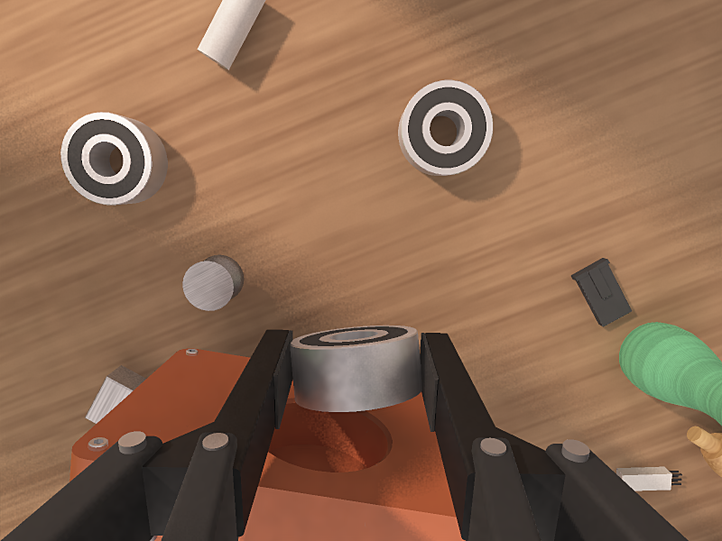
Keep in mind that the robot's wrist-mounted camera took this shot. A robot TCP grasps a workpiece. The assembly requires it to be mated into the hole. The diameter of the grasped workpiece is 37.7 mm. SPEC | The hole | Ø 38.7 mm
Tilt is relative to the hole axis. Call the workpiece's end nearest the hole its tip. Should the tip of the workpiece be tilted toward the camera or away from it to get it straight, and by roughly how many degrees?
Away from the camera, 9°

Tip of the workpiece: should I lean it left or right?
Left.

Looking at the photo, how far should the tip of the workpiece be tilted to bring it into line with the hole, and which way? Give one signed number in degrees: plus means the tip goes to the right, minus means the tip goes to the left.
-15°

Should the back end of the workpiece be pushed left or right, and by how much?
Right, 15°

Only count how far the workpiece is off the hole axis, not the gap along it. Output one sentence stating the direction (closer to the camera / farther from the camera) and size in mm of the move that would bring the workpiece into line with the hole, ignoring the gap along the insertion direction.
Move it 3.7 mm closer to the camera.

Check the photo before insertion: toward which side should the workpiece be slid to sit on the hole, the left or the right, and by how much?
The left, 8.4 mm
